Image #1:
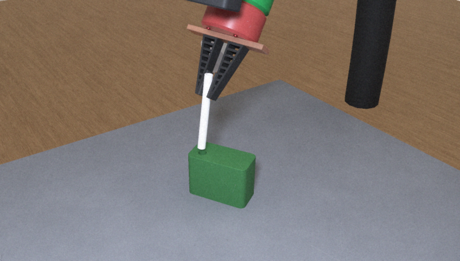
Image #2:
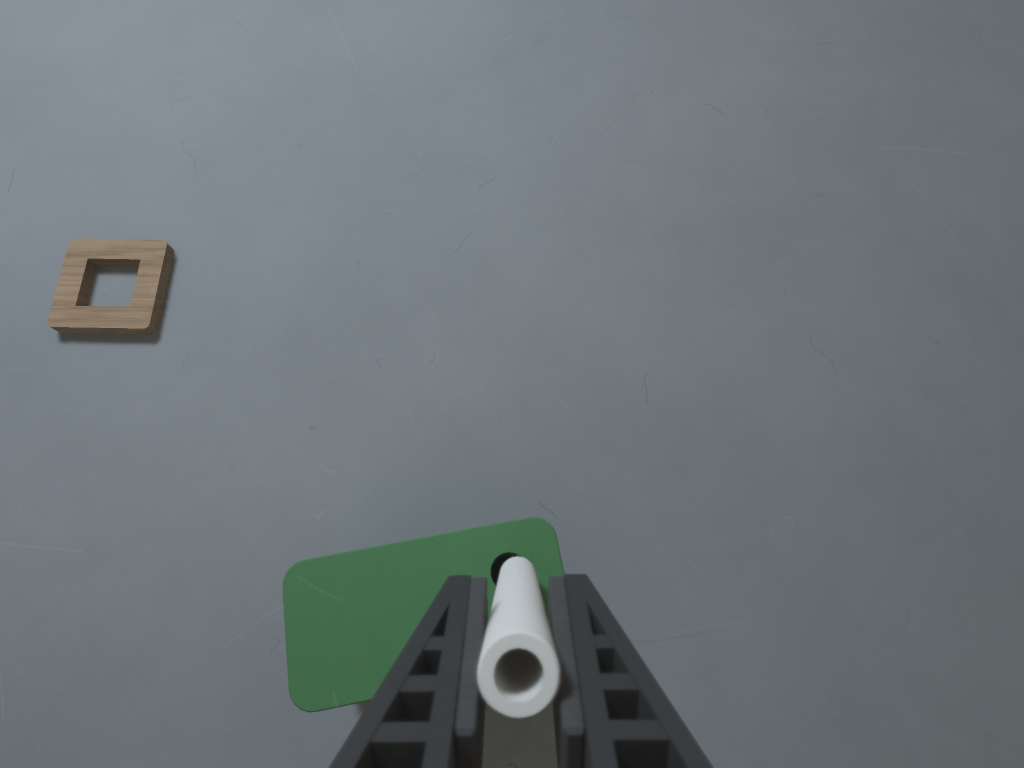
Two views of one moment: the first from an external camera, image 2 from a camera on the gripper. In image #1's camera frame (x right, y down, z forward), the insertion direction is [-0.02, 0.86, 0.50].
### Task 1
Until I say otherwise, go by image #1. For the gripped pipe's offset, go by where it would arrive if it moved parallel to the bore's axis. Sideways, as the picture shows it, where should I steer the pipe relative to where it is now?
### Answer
Further right

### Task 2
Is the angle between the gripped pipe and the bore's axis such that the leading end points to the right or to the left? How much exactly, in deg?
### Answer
Left, 6°

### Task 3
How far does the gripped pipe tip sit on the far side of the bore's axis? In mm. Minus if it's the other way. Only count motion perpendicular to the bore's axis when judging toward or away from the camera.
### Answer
2.0

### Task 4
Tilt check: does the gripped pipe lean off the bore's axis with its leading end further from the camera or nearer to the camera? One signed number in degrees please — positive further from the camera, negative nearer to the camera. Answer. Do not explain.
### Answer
-5

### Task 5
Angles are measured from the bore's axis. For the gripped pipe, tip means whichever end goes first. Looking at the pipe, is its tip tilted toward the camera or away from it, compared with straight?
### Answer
toward
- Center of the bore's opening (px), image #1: [202, 152]
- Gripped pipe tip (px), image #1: [201, 147]
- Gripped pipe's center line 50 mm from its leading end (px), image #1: [205, 106]
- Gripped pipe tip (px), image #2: [517, 575]
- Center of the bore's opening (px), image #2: [509, 571]
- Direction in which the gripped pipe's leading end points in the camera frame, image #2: [0.00, 0.19, 0.98]
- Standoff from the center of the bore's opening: 5.6 mm
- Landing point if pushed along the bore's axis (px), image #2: [517, 575]
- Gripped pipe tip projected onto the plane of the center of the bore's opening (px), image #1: [201, 151]
